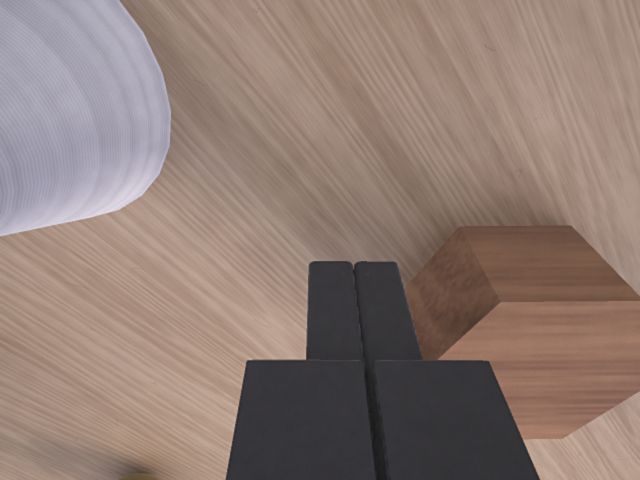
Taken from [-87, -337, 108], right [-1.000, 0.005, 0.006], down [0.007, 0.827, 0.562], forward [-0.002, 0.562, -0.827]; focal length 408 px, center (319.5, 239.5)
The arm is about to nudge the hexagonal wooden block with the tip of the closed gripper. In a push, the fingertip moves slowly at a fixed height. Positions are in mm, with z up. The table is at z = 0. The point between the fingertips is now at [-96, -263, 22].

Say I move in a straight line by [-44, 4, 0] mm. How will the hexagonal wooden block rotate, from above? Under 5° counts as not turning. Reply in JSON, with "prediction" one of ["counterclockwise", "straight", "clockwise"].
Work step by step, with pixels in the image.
The push goes from [351, 284] to [503, 295].
In the image, it goes mostly right.
The center of mass is at [512, 334]. Projected to the push's height, it's at [517, 344].
The push's line passes above the center of mass.
Pushing right, above the center of mass, turns it clockwise.
Answer: {"prediction": "clockwise"}

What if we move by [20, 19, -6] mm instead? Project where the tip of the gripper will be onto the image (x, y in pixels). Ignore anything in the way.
[283, 318]

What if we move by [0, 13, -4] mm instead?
[348, 309]
